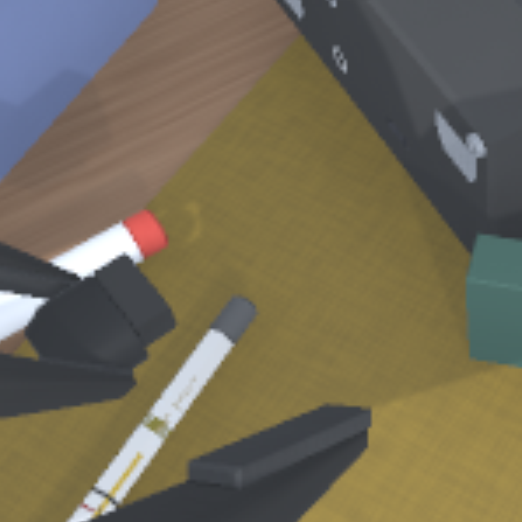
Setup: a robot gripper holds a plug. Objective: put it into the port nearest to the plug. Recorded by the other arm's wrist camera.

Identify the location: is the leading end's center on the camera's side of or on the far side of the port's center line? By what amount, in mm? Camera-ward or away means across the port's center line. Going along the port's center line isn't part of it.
Unclear from this view: somewhere between 9 mm to the camera's side and 5 mm to the far side. A closer look or another angle would help.
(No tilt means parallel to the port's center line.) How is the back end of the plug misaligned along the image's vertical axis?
Tilted down
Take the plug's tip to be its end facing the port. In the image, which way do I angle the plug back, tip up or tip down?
Tip down
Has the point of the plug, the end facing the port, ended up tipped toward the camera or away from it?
Away from it
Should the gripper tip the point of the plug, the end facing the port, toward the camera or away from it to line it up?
Toward the camera
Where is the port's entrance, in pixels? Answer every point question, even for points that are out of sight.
(456, 149)
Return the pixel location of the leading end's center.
(154, 294)
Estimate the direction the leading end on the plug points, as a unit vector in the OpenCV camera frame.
[0.74, -0.51, 0.44]
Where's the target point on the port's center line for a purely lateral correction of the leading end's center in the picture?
(158, 303)
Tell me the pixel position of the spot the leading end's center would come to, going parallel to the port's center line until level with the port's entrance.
(455, 139)
